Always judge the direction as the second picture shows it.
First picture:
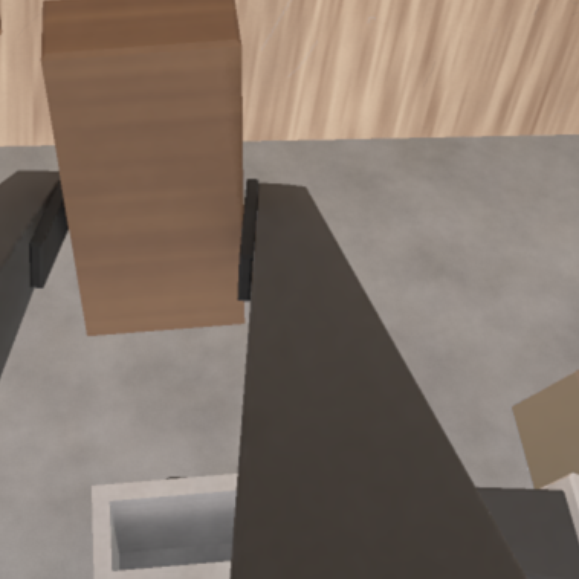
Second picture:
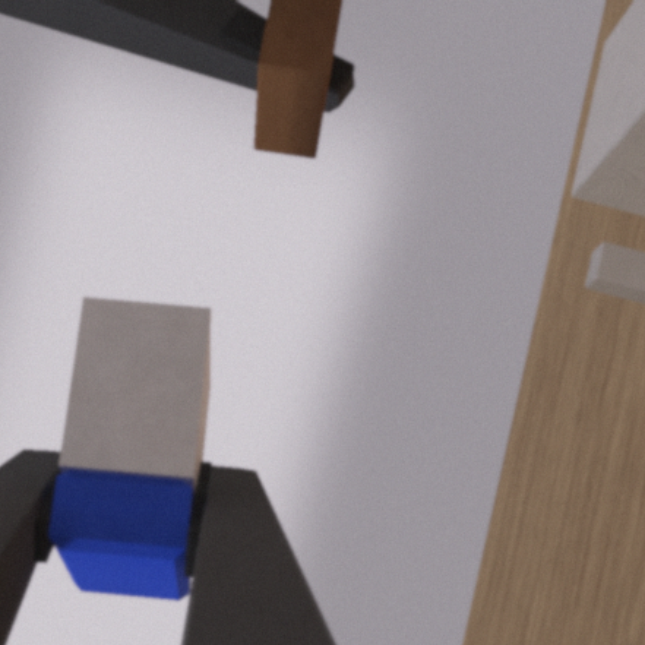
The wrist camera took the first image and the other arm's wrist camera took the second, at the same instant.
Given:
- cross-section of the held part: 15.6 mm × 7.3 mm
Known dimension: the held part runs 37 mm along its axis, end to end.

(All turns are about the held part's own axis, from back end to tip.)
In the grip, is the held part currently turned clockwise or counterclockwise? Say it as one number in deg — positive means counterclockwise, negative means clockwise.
-8.8

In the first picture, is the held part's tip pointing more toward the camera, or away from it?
Away

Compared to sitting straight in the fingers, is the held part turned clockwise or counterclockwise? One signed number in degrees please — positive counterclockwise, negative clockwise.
-8.8
